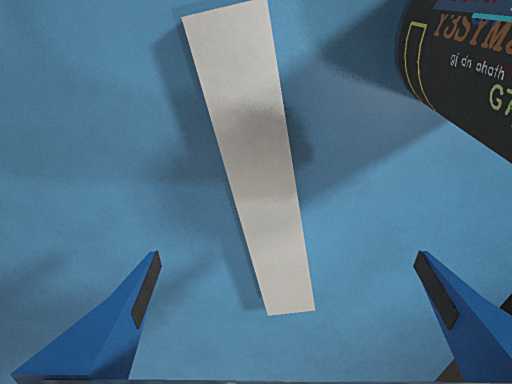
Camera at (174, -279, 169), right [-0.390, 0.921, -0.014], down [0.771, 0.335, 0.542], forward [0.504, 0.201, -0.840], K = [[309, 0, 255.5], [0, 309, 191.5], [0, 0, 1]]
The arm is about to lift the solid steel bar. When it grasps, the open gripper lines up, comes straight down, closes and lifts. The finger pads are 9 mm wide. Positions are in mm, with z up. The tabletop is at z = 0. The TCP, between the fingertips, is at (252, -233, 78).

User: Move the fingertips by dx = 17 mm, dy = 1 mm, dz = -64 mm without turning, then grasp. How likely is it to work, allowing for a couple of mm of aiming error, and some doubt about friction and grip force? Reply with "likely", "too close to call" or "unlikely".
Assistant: too close to call

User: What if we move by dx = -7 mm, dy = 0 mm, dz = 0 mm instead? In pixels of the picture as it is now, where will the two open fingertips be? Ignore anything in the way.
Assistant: (165, 246) and (427, 246)

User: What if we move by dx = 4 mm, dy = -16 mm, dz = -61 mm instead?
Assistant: (160, 178) and (342, 177)

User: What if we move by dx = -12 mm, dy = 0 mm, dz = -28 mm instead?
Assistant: (182, 198) and (407, 197)
